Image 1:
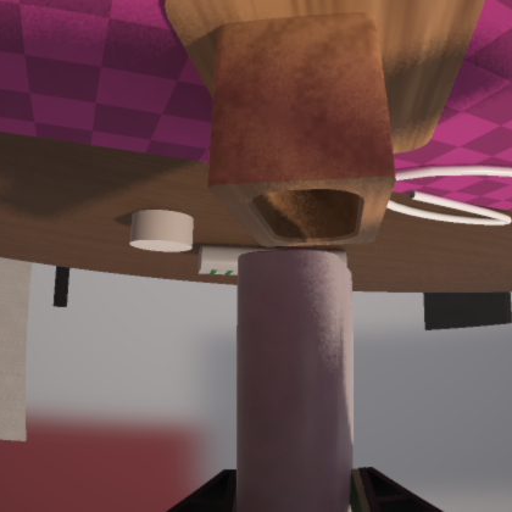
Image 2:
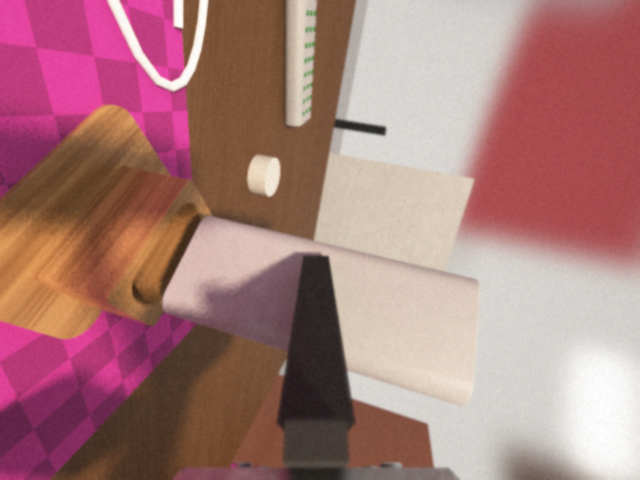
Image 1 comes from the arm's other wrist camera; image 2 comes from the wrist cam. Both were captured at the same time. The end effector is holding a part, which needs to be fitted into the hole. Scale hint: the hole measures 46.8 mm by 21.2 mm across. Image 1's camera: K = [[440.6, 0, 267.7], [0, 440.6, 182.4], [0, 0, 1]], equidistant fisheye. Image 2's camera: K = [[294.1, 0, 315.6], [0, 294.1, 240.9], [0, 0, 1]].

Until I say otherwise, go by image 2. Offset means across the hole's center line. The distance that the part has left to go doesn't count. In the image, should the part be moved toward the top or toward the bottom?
Top

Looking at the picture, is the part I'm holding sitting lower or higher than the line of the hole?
lower

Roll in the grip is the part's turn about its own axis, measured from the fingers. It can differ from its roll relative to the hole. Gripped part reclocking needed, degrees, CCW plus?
-14°

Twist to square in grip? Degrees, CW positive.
+14°

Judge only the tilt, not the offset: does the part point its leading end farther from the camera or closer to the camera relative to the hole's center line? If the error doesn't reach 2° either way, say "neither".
neither

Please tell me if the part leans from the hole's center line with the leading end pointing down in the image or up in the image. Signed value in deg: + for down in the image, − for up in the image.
0

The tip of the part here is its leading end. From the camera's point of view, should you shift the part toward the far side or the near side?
The near side

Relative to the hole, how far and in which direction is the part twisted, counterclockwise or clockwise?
It's twisted 7° counterclockwise.

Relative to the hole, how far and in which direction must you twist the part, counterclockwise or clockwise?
Twist it 7° clockwise.
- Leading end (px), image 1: (302, 266)
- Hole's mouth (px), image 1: (311, 221)
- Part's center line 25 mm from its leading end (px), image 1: (303, 380)
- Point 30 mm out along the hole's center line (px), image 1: (312, 354)
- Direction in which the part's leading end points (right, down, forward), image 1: [0.00, -0.95, 0.32]
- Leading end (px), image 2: (193, 263)
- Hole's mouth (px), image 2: (172, 252)
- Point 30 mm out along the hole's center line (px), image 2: (235, 269)
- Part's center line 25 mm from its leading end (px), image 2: (246, 278)
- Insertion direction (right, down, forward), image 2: [-0.96, -0.23, 0.18]
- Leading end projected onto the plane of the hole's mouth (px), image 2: (172, 258)
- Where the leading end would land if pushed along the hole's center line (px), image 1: (302, 220)

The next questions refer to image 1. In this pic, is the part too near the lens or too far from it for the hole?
Too near

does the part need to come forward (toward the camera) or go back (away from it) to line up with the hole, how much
back, 1.7 mm
